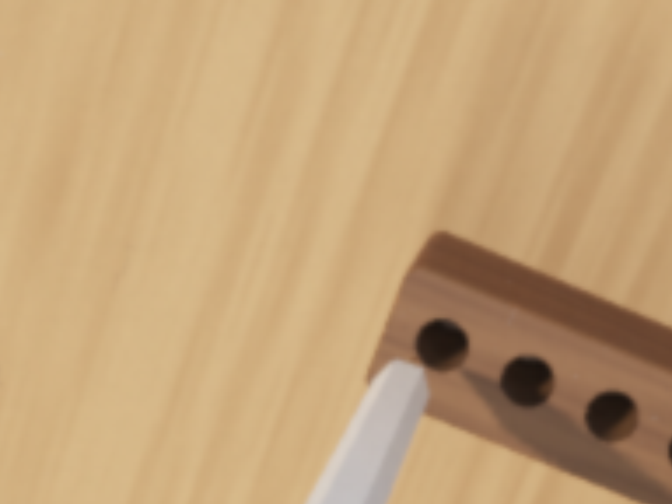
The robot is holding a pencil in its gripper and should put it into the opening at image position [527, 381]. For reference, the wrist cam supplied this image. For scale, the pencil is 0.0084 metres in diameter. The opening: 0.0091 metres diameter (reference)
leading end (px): [414, 359]
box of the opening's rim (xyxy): [500, 354, 554, 407]
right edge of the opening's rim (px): [554, 381]
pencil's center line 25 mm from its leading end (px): [394, 402]
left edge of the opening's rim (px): [500, 380]
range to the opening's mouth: 24.6 cm
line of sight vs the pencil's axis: 15°
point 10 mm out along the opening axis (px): [525, 397]
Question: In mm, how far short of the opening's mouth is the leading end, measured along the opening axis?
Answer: Hard to tell when looking along the axis: about 1 to 26 mm. A look from the side would help.
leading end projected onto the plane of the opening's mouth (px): [422, 342]
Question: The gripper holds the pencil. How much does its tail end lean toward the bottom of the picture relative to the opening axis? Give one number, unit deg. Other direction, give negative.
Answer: 0
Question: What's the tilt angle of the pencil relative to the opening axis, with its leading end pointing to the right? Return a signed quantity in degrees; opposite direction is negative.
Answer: 0
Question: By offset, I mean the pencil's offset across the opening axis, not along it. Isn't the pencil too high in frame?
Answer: Yes
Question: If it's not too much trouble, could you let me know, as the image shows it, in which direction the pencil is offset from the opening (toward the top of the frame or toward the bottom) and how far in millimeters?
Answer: Toward the top of the frame, 6.2 mm
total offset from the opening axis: 18.5 mm
